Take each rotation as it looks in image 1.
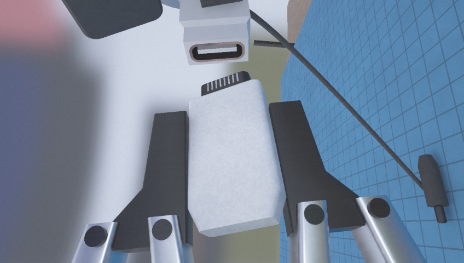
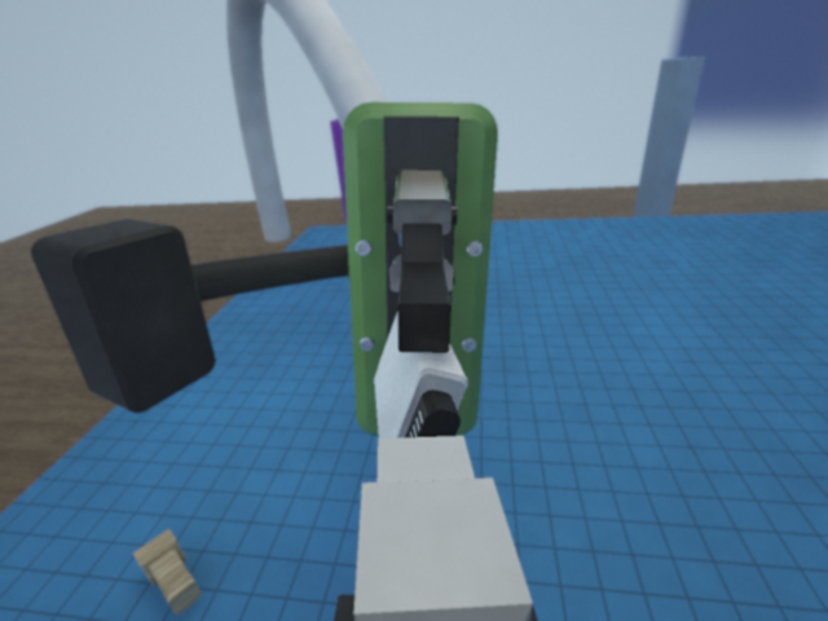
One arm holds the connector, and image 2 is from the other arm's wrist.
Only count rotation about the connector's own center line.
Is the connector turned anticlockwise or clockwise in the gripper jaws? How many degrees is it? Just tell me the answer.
19 degrees anticlockwise
